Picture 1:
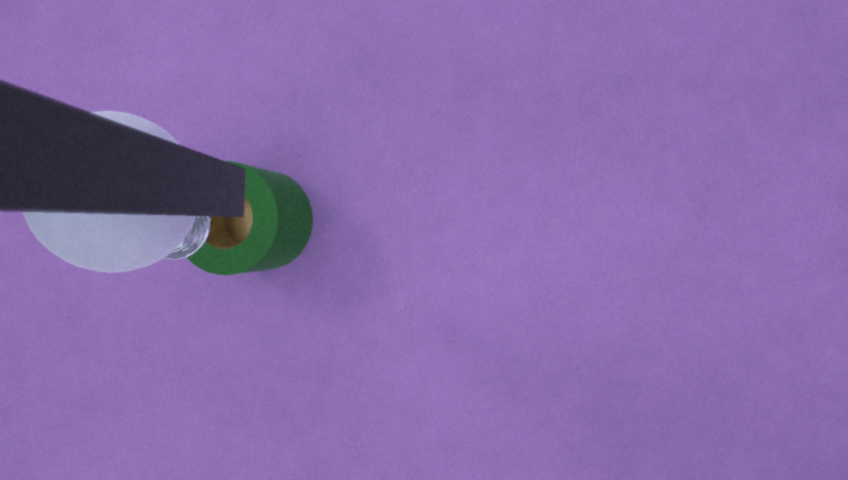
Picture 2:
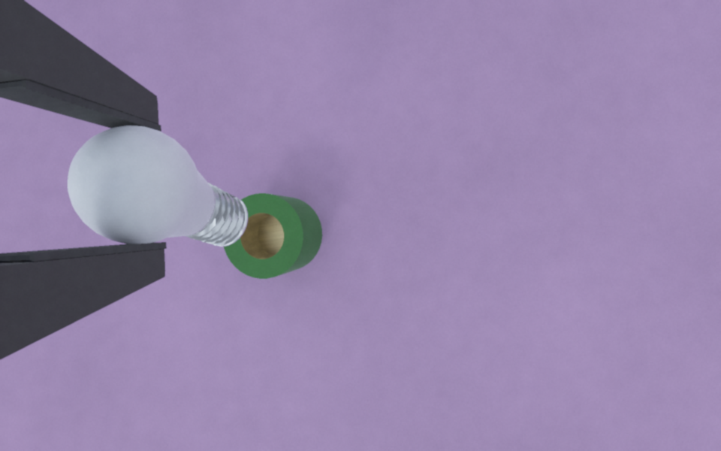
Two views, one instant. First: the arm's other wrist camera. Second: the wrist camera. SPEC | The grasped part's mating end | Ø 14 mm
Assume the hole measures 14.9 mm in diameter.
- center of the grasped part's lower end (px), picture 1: (175, 225)
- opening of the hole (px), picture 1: (223, 218)
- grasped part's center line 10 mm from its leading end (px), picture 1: (157, 216)
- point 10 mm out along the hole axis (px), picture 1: (201, 216)
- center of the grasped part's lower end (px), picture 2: (226, 221)
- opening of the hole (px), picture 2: (261, 236)
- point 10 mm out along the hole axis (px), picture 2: (248, 237)
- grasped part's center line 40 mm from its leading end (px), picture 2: (89, 166)
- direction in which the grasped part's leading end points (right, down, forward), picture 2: [0.35, 0.24, 0.91]
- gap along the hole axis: 27.4 mm
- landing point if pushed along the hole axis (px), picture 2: (267, 221)
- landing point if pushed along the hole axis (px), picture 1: (241, 227)
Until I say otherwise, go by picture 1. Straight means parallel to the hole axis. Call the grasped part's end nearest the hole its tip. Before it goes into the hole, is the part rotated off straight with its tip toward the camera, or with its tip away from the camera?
It's rotated with its tip away from the camera.
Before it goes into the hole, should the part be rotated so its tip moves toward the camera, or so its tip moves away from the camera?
It should be rotated so its tip moves toward the camera.
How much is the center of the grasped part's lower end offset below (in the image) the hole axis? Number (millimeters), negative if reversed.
2.1
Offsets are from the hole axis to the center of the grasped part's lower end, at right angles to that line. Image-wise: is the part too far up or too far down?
Too far down
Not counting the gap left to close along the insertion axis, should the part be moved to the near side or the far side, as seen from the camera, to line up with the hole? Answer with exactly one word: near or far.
far
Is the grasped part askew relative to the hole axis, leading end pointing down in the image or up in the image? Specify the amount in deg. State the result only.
down, 10°
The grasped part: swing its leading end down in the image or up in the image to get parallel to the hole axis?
up
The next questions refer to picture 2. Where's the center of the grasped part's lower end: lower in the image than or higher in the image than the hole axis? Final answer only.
higher
